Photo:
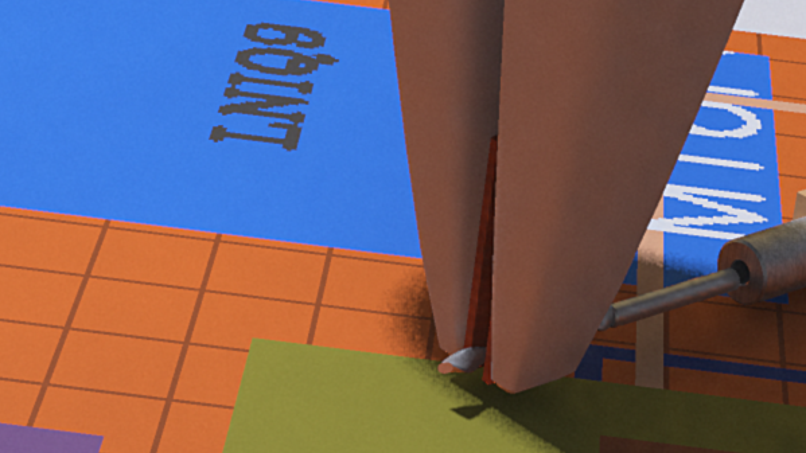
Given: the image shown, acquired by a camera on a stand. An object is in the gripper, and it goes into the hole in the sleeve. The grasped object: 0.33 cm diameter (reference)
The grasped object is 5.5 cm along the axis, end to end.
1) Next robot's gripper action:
Move the object 0.05 cm toward the top of the picture. Then guide it straight in.

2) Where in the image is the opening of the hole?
[740, 272]

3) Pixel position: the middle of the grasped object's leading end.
[732, 278]

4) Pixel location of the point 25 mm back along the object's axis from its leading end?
[608, 317]

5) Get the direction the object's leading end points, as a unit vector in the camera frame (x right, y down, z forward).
[0.75, -0.18, 0.64]

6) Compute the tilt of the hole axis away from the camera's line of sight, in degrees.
45.8

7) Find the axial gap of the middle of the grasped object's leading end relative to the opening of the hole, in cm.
0.13

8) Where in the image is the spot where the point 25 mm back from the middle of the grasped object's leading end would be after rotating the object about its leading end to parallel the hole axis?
[608, 319]

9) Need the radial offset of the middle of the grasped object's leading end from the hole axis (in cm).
0.07
